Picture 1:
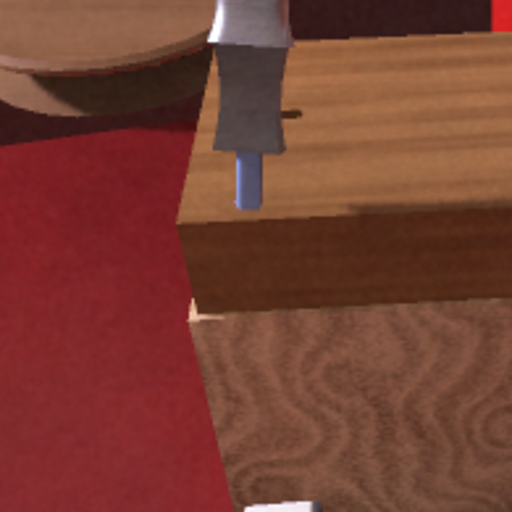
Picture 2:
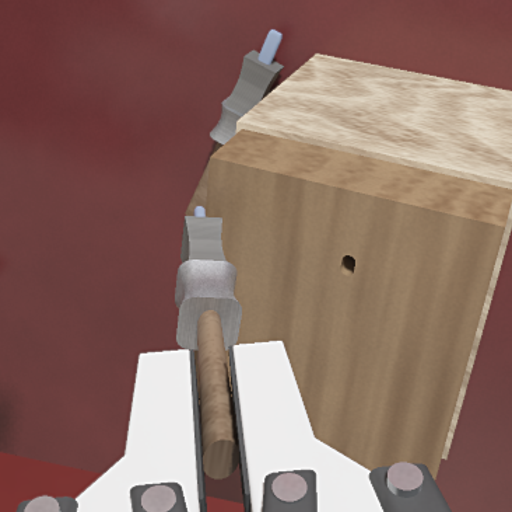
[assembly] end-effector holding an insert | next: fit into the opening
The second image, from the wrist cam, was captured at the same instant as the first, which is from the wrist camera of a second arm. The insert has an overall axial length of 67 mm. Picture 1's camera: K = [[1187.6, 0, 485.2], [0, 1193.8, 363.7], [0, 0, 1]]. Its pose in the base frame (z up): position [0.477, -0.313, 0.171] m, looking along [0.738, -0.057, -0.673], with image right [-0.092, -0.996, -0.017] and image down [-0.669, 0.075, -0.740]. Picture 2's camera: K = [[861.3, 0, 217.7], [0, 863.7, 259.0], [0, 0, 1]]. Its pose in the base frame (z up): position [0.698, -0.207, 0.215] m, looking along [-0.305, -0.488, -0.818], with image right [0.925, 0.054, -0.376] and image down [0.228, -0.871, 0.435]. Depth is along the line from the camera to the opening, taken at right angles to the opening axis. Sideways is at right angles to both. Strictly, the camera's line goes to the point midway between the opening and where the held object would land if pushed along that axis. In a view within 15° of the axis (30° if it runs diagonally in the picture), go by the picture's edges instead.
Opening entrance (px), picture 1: (291, 114)
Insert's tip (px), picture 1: (248, 209)
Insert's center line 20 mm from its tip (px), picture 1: (251, 79)
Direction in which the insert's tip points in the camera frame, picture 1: [-0.07, 0.96, 0.26]
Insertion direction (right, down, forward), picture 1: [0.02, 0.74, 0.67]
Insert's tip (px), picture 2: (198, 212)
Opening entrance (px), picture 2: (348, 265)
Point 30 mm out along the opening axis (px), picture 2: (305, 339)
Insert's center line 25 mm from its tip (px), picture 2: (205, 286)
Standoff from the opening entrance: 2.5 mm
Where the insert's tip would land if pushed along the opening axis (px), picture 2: (203, 208)
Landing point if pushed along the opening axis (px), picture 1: (251, 221)

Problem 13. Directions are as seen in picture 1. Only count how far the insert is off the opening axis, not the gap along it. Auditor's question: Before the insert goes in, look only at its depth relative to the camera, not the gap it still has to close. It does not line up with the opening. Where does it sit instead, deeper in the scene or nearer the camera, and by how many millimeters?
Nearer the camera, 31.9 mm

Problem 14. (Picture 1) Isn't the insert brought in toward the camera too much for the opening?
Yes

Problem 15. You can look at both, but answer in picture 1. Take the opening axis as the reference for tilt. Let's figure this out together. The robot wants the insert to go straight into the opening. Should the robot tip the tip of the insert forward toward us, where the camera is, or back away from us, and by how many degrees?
Back away from us, 25 degrees.

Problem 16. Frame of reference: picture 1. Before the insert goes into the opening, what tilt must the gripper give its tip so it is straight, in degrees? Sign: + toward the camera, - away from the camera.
-25°

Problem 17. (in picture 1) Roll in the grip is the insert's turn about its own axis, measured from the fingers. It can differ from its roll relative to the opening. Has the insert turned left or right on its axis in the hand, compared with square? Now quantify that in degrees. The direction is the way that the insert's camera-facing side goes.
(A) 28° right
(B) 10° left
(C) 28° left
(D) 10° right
B

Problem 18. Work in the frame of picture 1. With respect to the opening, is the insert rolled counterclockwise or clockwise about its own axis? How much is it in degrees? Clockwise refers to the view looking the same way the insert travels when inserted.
3° clockwise

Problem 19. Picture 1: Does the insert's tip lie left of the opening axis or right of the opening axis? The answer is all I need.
Left

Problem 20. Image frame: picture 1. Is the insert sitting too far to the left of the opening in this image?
Yes

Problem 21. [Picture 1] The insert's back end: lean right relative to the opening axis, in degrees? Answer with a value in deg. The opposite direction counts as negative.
11

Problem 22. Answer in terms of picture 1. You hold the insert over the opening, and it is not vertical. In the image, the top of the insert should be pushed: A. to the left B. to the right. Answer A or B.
A
